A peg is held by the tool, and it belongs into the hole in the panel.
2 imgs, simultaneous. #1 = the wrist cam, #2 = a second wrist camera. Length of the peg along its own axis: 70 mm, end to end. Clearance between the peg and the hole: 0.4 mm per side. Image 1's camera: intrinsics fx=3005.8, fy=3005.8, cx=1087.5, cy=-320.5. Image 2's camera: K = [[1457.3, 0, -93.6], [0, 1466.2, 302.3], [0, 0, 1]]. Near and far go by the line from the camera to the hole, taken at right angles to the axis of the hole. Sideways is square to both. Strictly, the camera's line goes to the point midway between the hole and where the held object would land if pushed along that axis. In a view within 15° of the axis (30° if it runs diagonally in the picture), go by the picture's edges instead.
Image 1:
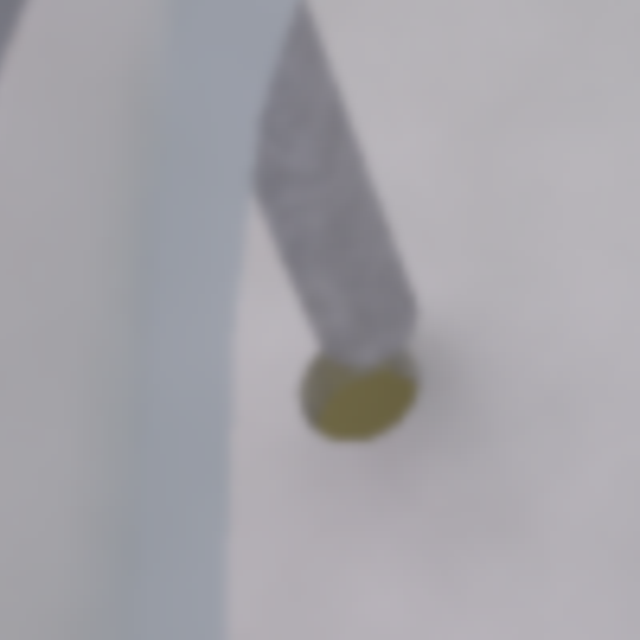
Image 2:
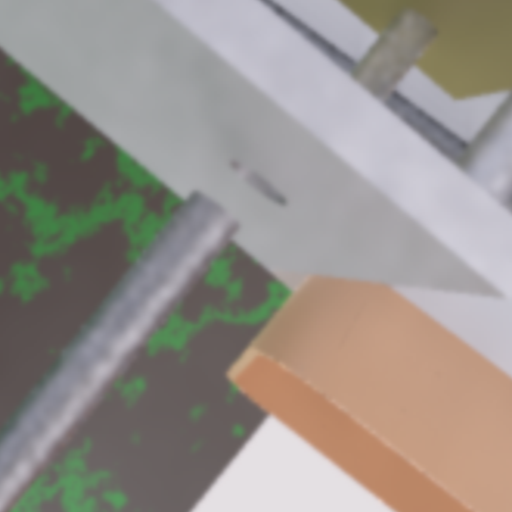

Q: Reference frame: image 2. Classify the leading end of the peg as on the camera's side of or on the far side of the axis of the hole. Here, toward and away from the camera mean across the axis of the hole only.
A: Far side
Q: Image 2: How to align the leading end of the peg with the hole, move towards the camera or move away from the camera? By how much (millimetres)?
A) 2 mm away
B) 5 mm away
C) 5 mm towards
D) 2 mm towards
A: D
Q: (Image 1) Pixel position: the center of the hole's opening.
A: (359, 387)
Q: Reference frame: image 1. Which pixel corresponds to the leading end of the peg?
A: (365, 318)
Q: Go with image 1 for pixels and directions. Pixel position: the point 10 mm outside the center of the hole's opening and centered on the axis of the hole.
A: (323, 300)
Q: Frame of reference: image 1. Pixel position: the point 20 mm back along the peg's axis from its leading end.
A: (289, 125)
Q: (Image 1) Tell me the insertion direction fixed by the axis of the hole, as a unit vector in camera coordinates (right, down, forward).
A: [0.00, 0.63, 0.78]
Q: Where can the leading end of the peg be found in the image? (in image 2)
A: (216, 208)
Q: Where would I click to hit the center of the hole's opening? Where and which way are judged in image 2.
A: (258, 183)
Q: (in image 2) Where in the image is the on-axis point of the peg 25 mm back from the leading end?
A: (46, 419)
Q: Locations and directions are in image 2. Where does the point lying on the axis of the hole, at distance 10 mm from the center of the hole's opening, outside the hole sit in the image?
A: (189, 268)
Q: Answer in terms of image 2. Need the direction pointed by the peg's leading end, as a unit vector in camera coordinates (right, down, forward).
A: [0.63, -0.78, -0.02]
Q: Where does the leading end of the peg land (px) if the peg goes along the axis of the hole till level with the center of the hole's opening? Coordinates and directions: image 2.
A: (243, 175)
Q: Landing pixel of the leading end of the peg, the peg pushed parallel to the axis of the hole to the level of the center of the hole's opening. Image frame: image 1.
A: (378, 351)
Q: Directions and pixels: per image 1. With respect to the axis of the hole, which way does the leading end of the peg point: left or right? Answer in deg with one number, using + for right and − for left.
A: 0
